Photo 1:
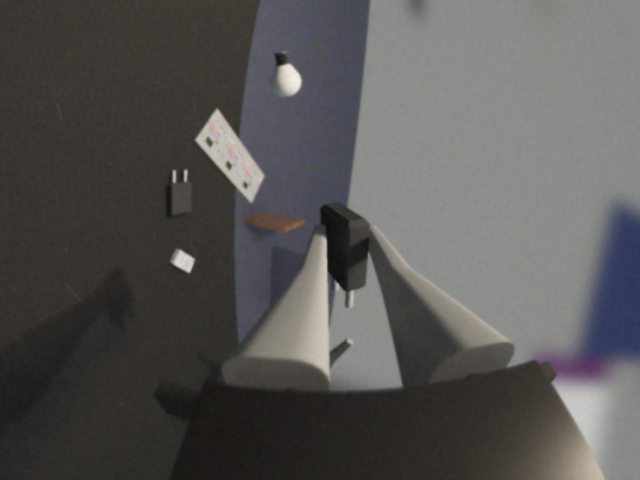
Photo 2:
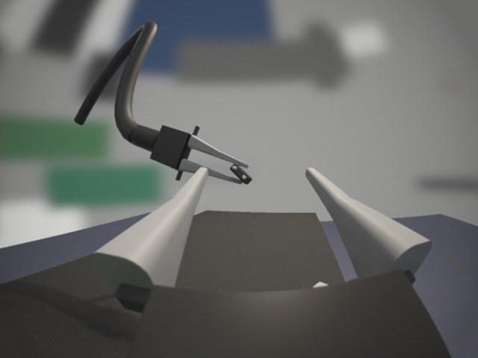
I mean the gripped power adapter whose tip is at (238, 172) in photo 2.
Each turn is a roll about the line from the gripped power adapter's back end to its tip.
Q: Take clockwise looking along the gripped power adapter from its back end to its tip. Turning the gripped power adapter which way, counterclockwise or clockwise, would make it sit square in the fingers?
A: Clockwise

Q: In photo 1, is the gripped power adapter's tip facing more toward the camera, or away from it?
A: Away

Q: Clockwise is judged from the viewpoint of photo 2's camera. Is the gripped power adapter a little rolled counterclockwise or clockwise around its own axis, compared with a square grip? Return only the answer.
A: Clockwise
